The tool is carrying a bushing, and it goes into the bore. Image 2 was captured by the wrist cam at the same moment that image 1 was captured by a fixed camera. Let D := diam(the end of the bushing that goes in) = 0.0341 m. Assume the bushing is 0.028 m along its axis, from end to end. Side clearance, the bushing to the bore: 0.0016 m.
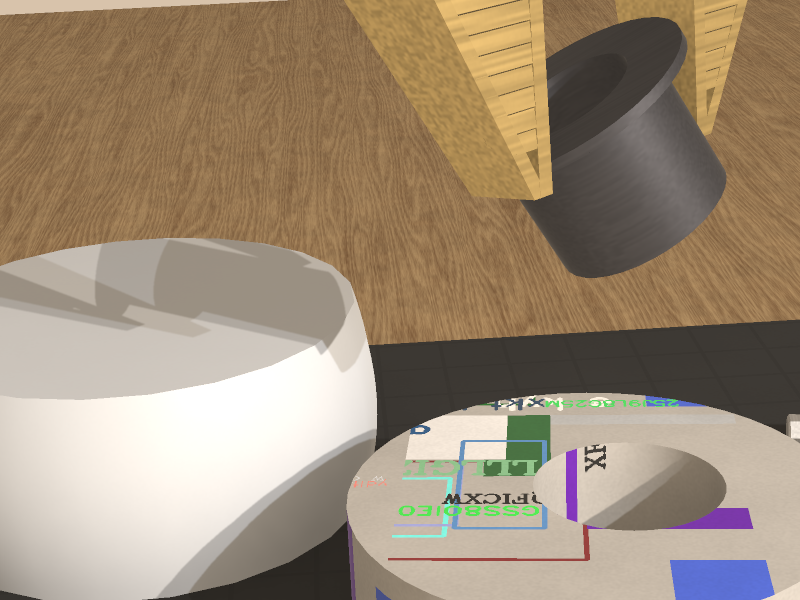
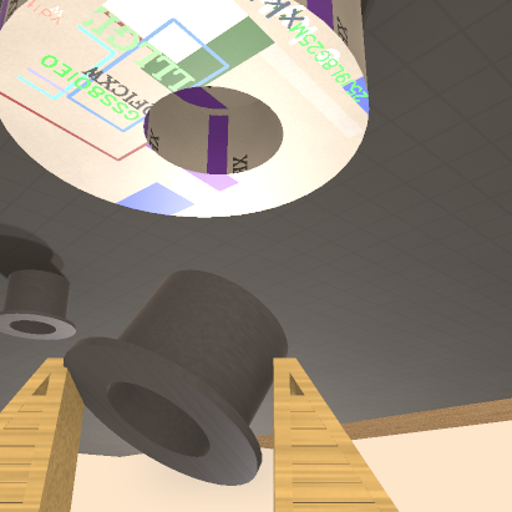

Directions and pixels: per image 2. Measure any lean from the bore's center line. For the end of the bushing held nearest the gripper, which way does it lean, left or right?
left

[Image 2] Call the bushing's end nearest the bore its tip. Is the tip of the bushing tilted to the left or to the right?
The tip is tilted to the right.

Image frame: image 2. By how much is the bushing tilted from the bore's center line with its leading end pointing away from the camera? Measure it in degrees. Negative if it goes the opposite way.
16.7

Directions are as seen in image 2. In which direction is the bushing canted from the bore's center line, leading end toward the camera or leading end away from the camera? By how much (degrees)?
away, 16.7°

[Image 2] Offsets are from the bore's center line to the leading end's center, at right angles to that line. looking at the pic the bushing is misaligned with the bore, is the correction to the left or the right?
to the left

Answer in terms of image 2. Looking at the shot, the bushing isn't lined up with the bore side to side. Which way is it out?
Right
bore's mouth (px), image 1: x=628, y=484
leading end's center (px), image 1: x=642, y=216
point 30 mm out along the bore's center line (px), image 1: x=630, y=341
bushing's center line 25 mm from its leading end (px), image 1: x=574, y=109
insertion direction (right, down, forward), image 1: [0.04, 0.94, 0.35]
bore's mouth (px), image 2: x=214, y=135
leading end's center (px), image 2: x=221, y=324
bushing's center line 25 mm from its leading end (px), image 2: x=165, y=409
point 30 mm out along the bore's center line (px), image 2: x=210, y=234
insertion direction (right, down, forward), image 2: [0.00, -0.93, 0.37]
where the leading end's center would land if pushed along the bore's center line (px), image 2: x=227, y=135
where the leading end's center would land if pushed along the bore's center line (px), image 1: x=640, y=477

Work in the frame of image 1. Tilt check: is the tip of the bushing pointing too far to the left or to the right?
right

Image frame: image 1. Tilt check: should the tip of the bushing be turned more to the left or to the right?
left

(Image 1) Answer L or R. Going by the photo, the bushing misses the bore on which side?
R

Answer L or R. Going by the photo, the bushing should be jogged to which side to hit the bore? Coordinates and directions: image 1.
L
